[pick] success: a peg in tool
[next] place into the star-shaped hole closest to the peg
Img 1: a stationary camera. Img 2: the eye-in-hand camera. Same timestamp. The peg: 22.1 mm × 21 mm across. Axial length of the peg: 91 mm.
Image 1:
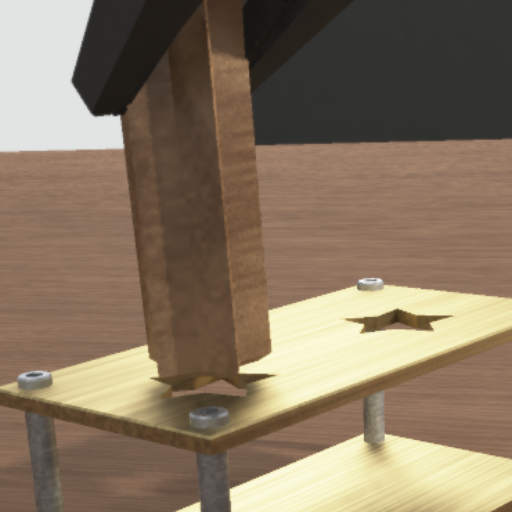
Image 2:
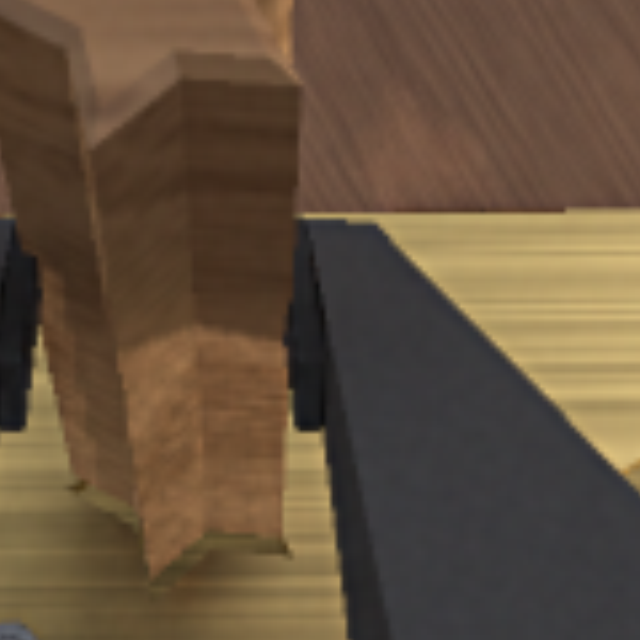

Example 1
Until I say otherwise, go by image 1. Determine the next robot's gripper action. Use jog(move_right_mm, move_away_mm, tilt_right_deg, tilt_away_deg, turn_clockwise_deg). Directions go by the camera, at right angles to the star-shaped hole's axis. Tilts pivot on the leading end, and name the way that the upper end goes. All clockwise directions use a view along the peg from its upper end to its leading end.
jog(0.4, 0.0, 2, 1, -1)
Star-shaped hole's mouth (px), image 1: [211, 381]
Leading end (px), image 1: [207, 367]
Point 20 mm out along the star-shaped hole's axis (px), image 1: [203, 267]
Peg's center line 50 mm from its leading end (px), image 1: [177, 66]
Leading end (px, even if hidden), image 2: [187, 477]
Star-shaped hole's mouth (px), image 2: [190, 487]
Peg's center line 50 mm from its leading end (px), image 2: [170, 266]
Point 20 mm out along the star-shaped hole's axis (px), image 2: [193, 417]
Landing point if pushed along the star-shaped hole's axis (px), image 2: [187, 485]
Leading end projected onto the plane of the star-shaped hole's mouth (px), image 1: [208, 382]
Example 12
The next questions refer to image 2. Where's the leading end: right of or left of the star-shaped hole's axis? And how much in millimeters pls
0 mm
